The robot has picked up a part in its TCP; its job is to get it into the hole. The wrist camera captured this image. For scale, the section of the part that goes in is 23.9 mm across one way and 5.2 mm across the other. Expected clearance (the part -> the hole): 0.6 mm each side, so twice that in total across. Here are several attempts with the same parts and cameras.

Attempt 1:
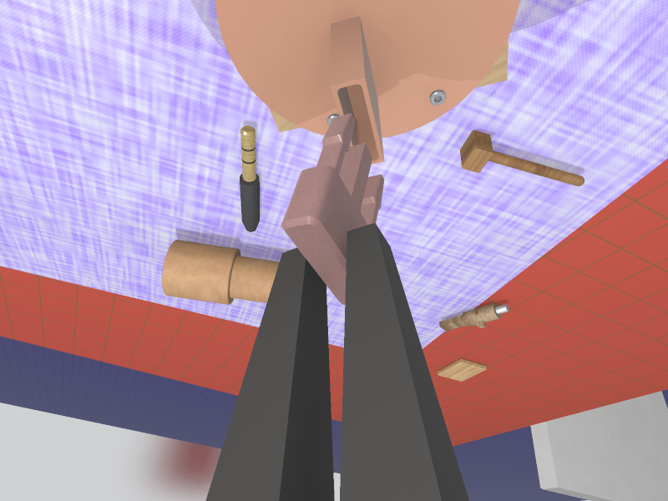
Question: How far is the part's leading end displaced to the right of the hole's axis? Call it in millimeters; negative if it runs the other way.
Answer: -0.3

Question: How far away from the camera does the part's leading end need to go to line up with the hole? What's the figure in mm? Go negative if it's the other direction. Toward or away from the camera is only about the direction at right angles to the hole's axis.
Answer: 2.3
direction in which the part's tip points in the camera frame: [0.20, -0.77, 0.60]

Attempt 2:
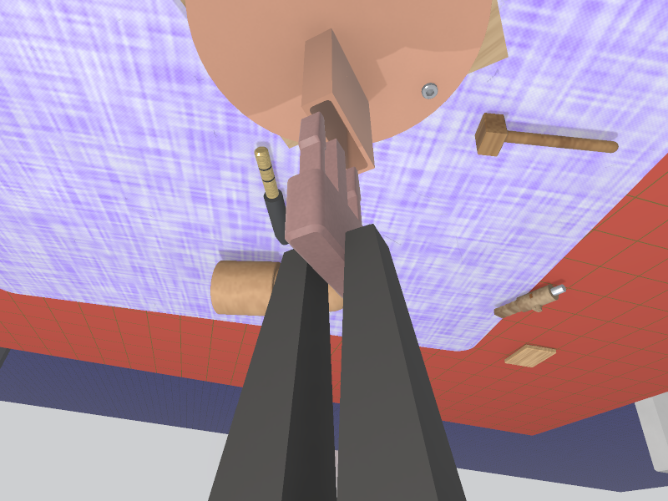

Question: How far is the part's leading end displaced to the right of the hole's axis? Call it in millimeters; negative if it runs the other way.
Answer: -2.5

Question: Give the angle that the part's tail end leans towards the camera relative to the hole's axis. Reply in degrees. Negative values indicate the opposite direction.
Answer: -2

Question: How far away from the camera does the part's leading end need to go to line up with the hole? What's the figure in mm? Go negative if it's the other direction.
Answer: 5.8
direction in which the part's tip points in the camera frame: [-0.03, -0.81, 0.59]

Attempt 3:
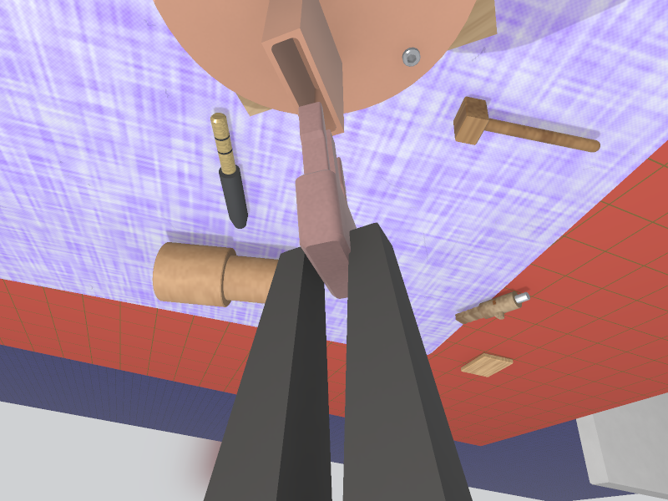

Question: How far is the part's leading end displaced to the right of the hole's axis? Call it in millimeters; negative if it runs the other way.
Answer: 4.0

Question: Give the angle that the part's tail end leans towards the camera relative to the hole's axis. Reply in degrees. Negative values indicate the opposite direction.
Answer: -8

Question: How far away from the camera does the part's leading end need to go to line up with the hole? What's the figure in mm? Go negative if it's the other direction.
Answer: -9.1
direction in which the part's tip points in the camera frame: [-0.10, -0.87, 0.48]

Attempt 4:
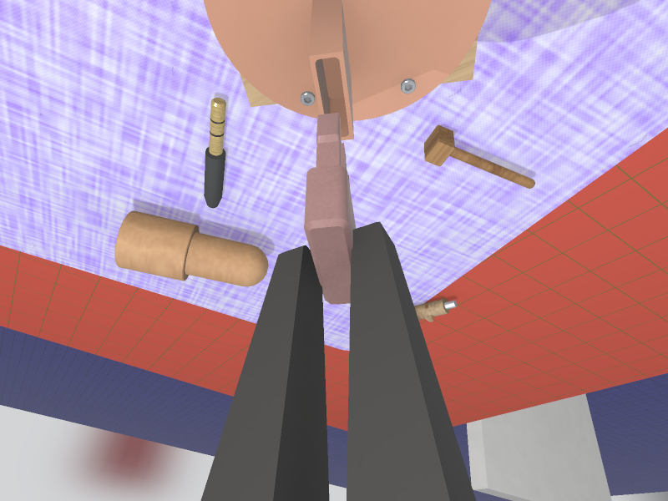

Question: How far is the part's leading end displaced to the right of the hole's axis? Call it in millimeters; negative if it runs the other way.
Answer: 0.3

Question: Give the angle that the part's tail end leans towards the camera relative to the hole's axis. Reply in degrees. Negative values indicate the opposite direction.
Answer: 0

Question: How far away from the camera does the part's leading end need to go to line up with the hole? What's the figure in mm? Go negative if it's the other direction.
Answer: 0.0
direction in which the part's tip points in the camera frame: [0.00, -0.79, 0.62]

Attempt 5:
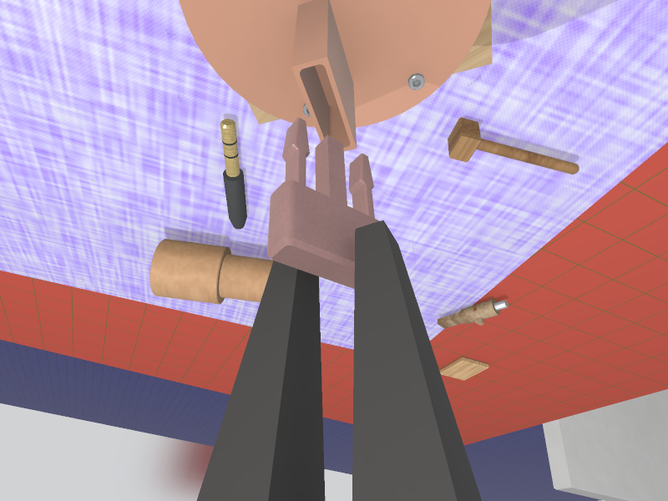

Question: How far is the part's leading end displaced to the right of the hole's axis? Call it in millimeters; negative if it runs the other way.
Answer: 0.7

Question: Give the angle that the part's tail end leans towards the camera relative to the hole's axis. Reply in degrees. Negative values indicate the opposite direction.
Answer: -4

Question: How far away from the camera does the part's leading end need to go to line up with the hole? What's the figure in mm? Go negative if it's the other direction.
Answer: -2.4
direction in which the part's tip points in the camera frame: [-0.04, -0.83, 0.56]

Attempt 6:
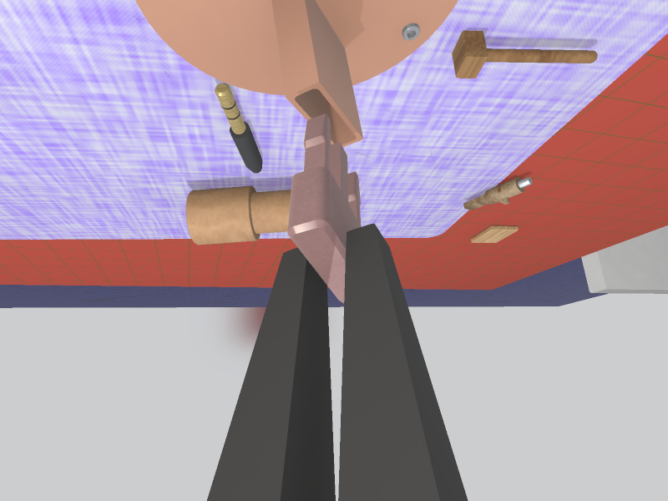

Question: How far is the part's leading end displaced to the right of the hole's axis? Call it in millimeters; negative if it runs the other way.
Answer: 0.2

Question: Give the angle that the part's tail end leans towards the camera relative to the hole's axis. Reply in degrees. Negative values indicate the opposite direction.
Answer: 19

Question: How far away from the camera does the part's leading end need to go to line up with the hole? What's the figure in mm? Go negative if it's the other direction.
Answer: -0.6
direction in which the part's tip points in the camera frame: [0.00, -0.79, 0.62]

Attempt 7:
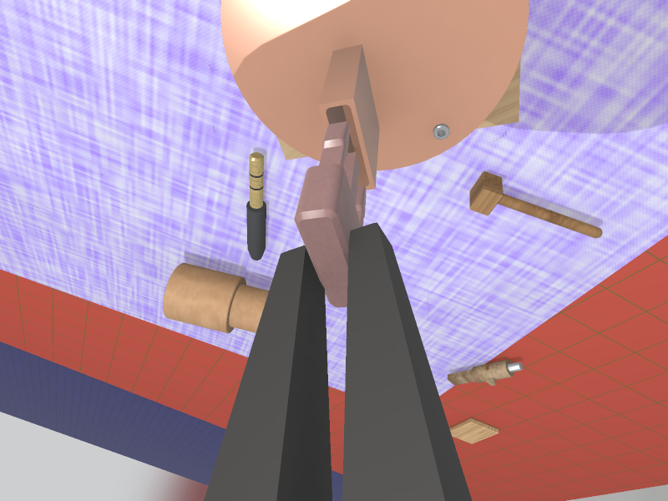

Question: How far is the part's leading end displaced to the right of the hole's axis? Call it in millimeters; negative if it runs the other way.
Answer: 0.2

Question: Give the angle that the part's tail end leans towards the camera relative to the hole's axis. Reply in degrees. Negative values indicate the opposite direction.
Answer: 0

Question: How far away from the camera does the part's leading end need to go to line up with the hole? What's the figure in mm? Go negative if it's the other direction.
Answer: 0.2
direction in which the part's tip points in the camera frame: [0.11, -0.71, 0.69]
